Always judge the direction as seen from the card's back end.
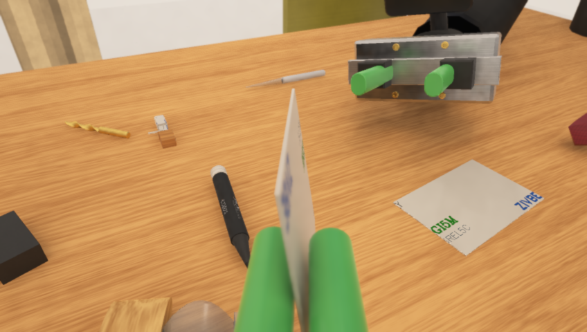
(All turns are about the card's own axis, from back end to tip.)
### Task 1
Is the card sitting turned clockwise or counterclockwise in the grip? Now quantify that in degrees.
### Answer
9.2° counterclockwise
